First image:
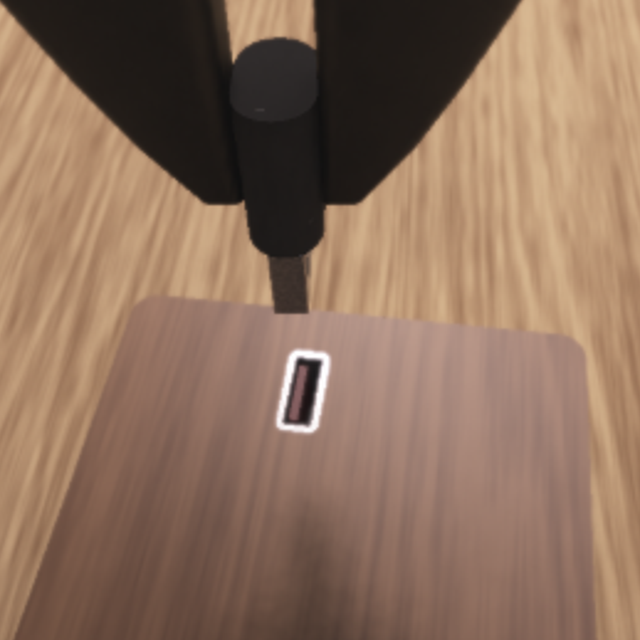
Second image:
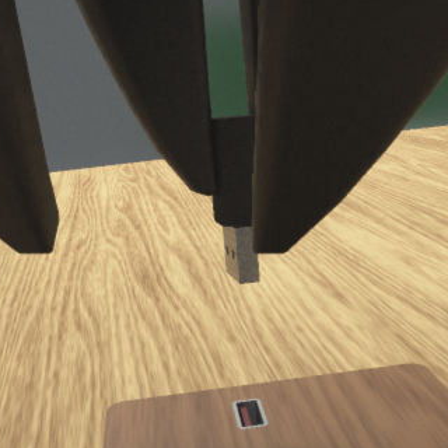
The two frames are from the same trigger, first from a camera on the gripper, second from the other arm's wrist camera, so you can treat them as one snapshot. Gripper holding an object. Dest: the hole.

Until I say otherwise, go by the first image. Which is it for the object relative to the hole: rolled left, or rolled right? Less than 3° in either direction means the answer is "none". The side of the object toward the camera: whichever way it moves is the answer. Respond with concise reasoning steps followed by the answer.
Across its bottom, its midline runs from (276, 278) to (310, 278)
Matched to the hole, that would run from (277, 276) to (310, 280)
So it's rolled about 8° right
Answer: Right
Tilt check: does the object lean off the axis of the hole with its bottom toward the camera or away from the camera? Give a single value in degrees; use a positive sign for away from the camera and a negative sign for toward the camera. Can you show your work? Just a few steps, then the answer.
If it were straight, the object would be seen about 36° from end-on
It's seen about 39° from end-on
Its rear end leans 39 - 36 = 3° away from the camera, so its bottom points toward the camera
Answer: -3
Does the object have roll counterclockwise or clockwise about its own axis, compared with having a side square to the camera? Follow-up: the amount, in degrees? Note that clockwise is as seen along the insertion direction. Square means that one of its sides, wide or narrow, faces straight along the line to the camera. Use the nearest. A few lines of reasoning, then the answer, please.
Across its bottom, its midline runs from (276, 278) to (310, 278)
Square to the camera, that would run from (276, 280) to (310, 276)
So it's rolled about 7° clockwise
Answer: Clockwise, 7°
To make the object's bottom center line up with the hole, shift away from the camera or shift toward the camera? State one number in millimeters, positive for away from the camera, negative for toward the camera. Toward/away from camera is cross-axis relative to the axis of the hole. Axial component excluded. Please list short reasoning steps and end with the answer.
The first image: bottom at (293, 278), hole at (303, 390)
The second image: bottom at (242, 277), hole at (249, 413)
Let g be the gap along the axis, d the offset away from the first image's camera, and s the offset to the right in the first image
s ≈ 1.2 mm
In the first image it looks 14.6 mm out along the axis: 0.48 g + 0.88 d - 0.01 s = 14.6
In the second image it looks 28.3 mm out along the axis: 0.9 g + 0.41 d + 0.18 s = 28.3
Solving: g = 31.5 mm, d = -0.6 mm
Answer: 0.6
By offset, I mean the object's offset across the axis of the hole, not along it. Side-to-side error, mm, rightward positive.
1.2 mm
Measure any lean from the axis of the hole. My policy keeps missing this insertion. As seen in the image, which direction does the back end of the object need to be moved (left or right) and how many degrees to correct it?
Left, 2 degrees
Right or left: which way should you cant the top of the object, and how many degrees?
Left, 2 degrees
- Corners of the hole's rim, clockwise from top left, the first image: (295, 355), (324, 358), (311, 427), (281, 424)
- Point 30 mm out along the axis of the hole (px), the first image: (285, 283)
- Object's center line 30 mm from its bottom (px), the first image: (277, 105)
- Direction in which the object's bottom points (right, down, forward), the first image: [0.00, 0.69, 0.73]
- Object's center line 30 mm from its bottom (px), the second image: (231, 135)
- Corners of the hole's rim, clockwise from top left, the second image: (235, 402), (256, 400), (264, 424), (242, 427)
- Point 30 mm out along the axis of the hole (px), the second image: (237, 285)
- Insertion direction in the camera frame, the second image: [0.10, 0.96, 0.25]
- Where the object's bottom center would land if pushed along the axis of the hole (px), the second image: (255, 412)
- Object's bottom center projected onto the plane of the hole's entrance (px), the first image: (311, 392)
